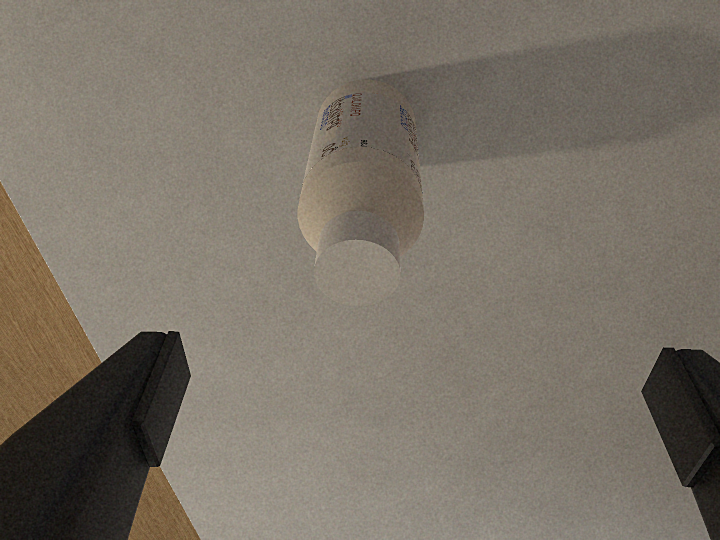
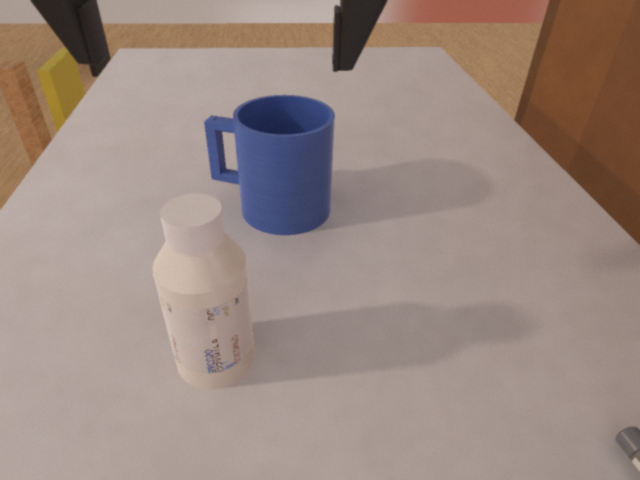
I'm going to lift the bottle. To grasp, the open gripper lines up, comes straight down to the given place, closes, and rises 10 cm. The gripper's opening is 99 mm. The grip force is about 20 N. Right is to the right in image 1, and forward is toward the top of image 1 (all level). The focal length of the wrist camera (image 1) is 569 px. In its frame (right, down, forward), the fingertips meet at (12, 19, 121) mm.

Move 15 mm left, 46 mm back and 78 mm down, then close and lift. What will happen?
A finger catches its edge, and pushes it aside.

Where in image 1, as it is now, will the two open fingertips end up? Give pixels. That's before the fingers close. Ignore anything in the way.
(227, 280) and (494, 288)

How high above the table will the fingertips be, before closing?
90 mm
